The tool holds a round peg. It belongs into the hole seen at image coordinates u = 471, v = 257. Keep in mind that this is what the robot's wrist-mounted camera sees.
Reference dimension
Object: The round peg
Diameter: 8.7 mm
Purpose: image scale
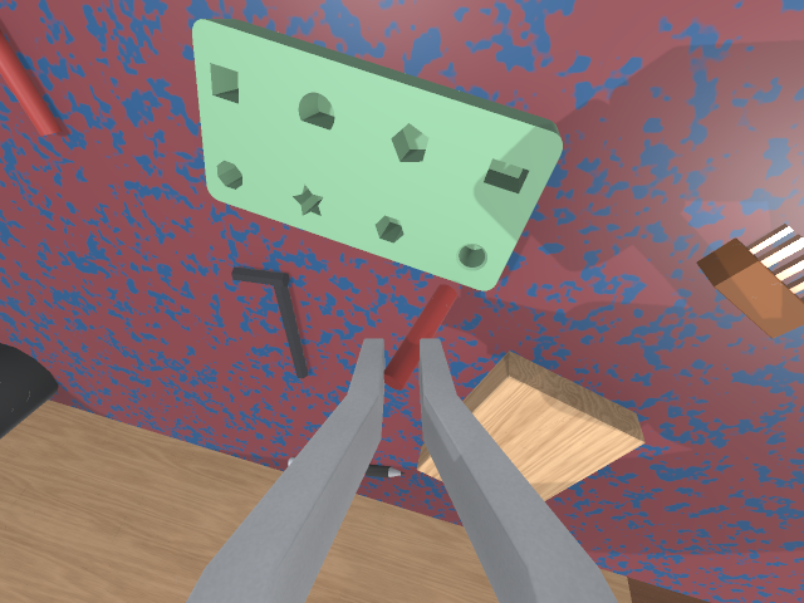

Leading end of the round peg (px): [447, 292]
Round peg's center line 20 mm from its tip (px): [424, 328]
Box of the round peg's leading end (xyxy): [437, 284, 457, 300]
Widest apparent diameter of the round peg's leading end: 22 px
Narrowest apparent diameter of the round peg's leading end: 13 px
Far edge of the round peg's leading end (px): [446, 299]
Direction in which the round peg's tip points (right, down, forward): [0.48, -0.70, 0.53]
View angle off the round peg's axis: 53.4 degrees
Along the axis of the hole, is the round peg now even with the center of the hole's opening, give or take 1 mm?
No
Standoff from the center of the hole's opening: 5.8 mm
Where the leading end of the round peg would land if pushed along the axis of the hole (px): [449, 284]
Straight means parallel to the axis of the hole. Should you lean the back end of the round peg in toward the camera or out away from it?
toward
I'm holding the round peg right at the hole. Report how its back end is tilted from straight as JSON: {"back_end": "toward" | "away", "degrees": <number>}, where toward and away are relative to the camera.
{"back_end": "away", "degrees": 16.2}
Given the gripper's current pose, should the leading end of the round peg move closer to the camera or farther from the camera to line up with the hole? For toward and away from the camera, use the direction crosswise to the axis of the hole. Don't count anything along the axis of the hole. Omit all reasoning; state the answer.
Closer
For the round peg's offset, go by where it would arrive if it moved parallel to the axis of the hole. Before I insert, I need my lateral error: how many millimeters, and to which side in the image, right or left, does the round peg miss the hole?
6.4 mm, left
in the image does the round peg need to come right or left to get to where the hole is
right
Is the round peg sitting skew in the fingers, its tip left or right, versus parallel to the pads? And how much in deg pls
28.9 degrees right
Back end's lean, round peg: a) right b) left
b
